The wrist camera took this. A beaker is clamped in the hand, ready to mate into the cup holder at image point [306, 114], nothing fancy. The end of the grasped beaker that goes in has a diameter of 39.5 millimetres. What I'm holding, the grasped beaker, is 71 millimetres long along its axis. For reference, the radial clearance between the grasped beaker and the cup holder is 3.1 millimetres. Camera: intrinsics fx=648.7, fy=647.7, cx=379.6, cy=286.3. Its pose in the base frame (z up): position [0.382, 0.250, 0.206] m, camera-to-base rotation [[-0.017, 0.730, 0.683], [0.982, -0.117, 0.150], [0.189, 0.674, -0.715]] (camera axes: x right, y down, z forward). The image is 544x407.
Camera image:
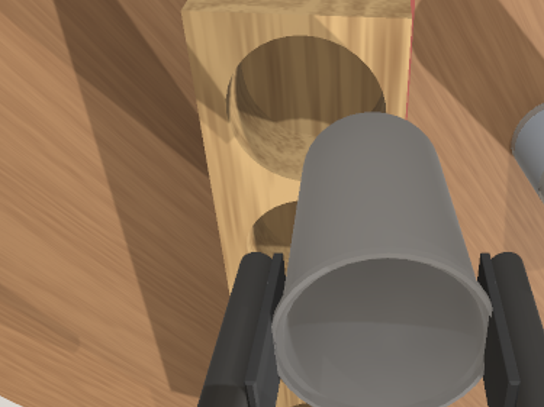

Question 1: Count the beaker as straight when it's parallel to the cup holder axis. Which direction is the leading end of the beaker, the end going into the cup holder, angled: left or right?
left

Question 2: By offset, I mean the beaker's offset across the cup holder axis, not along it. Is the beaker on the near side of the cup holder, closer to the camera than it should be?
No

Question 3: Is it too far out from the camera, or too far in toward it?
Too far out from the camera, 10.7 mm.

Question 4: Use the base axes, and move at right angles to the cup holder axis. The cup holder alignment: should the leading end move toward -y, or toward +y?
-y

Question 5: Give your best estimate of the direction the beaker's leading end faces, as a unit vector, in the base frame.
[0.10, 0.14, -0.98]

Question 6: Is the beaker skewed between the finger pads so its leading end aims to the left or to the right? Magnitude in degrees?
3° left

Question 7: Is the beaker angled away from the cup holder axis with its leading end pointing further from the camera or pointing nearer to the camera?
Further

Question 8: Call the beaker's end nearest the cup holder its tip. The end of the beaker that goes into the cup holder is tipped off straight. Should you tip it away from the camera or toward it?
toward

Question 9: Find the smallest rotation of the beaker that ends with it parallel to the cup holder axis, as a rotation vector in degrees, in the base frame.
[3, 5, 1]

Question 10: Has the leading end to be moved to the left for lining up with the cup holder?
Yes

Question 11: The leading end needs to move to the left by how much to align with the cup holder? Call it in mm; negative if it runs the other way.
20.1
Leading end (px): x=371, y=178
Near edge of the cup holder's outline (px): x=310, y=36
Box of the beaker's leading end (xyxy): [302, 112, 440, 235]
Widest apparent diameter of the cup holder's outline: 162 px
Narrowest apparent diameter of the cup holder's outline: 143 px
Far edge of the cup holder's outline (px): x=303, y=181
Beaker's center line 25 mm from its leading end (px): x=375, y=224
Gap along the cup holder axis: 12.7 mm
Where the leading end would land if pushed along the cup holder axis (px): x=372, y=154
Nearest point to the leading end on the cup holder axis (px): x=302, y=137
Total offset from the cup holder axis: 22.8 mm
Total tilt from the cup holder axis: 6°
